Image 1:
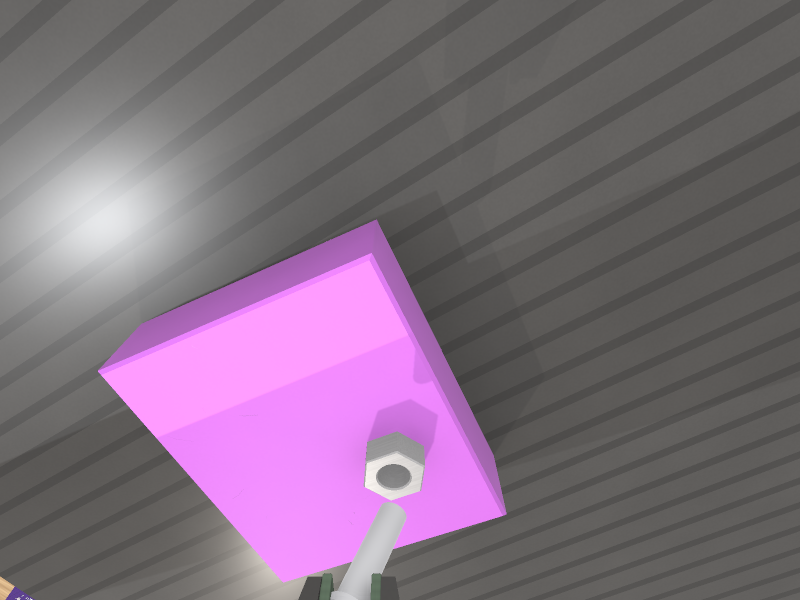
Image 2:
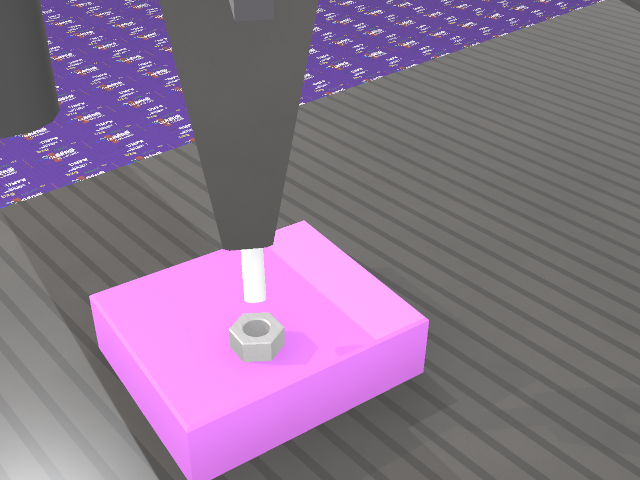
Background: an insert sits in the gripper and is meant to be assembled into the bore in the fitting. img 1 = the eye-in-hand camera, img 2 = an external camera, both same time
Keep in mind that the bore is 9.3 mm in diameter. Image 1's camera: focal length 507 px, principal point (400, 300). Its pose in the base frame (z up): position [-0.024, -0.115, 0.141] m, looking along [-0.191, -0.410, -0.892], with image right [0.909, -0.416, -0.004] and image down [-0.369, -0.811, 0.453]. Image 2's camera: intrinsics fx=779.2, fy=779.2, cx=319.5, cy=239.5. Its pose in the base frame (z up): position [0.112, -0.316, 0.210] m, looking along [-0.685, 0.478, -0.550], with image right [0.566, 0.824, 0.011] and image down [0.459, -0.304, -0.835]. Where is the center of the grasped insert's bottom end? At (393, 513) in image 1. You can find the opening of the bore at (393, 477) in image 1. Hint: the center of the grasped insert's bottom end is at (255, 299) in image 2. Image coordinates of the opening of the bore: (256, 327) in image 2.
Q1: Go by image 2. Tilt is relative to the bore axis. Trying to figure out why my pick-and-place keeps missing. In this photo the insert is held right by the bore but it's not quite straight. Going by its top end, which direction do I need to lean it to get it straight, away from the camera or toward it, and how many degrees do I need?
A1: Toward the camera, 21°
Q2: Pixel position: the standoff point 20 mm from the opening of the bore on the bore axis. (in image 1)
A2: (392, 539)
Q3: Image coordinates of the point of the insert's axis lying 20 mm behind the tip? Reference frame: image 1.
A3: (360, 580)
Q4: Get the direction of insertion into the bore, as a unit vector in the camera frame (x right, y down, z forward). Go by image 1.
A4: [0.00, -0.45, 0.89]
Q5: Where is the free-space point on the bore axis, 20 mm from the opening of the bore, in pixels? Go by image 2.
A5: (254, 280)
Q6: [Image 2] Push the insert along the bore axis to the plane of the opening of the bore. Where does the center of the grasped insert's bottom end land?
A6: (256, 327)
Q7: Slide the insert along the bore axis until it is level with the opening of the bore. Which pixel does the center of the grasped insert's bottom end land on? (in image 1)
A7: (393, 477)
